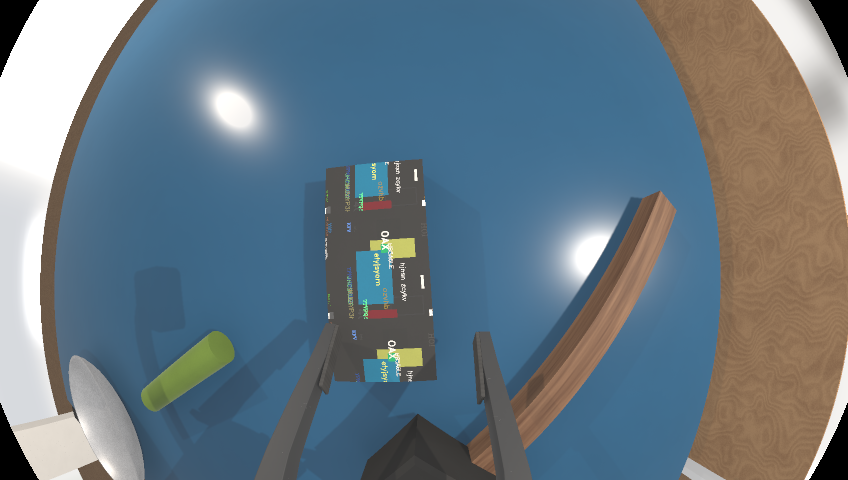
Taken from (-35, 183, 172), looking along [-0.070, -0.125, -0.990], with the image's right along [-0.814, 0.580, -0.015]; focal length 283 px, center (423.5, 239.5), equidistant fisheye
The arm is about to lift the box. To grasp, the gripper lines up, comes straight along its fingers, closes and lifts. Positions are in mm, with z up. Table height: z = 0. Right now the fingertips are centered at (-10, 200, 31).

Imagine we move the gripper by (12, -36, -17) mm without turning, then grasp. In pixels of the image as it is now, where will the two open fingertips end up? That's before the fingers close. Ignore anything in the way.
(302, 285) and (415, 292)

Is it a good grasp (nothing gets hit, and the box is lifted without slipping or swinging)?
No.

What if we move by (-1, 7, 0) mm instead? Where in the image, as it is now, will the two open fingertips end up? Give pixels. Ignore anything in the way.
(350, 340) and (483, 346)

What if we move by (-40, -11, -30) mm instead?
(397, 271) and (507, 274)

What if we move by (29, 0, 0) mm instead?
(301, 356) and (426, 369)

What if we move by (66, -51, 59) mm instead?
(144, 317) and (250, 350)

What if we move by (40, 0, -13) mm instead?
(297, 360) and (410, 373)
